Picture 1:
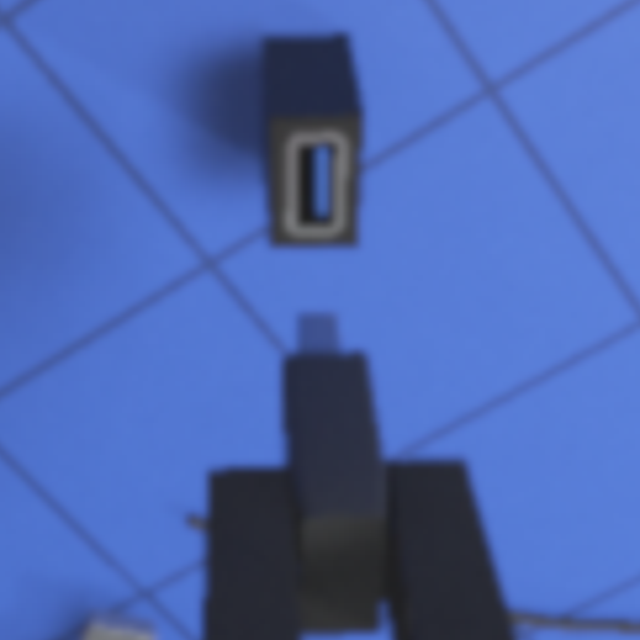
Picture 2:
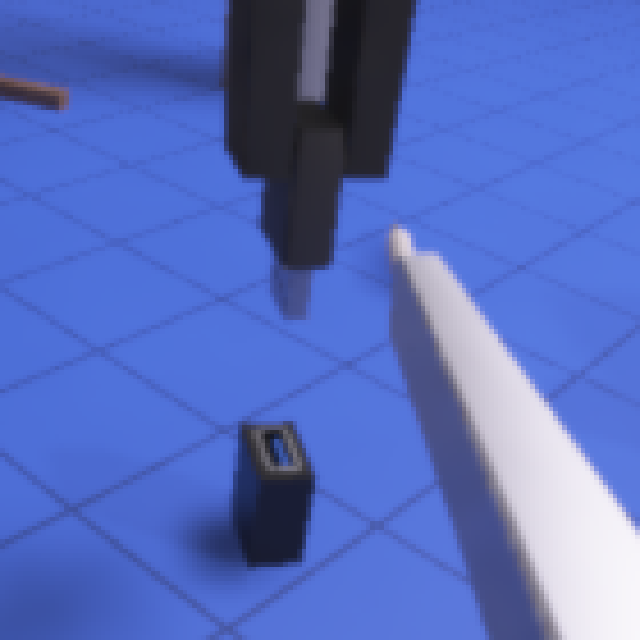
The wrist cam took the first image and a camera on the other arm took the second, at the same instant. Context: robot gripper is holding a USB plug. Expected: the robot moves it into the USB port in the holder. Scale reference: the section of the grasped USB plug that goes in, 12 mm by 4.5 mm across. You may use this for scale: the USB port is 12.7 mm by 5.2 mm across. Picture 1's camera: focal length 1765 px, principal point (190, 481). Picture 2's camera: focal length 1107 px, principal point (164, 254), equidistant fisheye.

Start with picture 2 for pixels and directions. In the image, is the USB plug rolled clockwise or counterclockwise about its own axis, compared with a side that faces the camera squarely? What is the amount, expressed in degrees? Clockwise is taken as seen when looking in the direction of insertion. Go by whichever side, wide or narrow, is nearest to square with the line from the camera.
Unclear from this view: probably between 9° clockwise and 23° counterclockwise. A closer look or another angle would help.
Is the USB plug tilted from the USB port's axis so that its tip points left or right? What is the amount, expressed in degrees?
0°
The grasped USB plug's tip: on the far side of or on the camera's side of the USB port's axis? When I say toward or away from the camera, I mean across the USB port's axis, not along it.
camera's side
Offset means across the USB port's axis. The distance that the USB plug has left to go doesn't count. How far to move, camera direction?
3 mm away from the camera.
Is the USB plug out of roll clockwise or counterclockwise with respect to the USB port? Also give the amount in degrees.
counterclockwise, 2°
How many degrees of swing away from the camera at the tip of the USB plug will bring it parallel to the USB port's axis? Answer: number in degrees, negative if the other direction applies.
0
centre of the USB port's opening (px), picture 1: (316, 185)
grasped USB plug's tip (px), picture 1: (316, 354)
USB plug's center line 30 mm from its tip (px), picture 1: (337, 525)
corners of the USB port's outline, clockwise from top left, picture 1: (296, 141), (337, 140), (334, 227), (295, 228)
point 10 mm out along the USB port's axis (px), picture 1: (321, 225)
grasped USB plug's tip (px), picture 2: (287, 305)
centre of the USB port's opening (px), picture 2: (277, 448)
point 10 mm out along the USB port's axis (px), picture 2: (282, 408)
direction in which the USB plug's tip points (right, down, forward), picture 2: [-0.05, 0.89, 0.44]
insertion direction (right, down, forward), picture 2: [-0.05, 0.89, 0.44]
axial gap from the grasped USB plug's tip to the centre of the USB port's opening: 35 mm
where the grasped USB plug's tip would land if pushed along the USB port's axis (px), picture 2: (269, 455)
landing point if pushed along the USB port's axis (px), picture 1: (298, 199)
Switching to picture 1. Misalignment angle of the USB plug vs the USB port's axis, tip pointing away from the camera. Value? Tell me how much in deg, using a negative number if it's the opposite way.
0
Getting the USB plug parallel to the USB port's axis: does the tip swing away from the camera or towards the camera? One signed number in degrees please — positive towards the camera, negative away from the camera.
0
